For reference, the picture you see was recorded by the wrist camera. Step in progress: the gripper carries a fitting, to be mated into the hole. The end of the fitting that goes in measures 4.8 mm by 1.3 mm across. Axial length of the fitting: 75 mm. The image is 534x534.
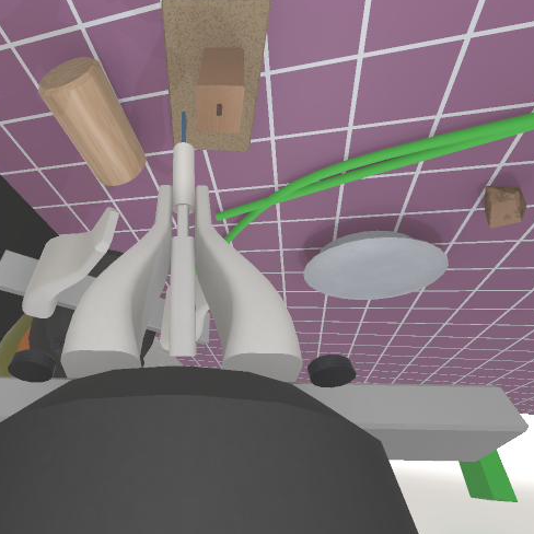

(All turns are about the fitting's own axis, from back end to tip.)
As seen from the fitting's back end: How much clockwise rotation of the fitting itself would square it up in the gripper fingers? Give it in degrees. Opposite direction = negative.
5
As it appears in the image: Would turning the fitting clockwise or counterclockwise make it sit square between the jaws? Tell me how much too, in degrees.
Clockwise, 5 degrees
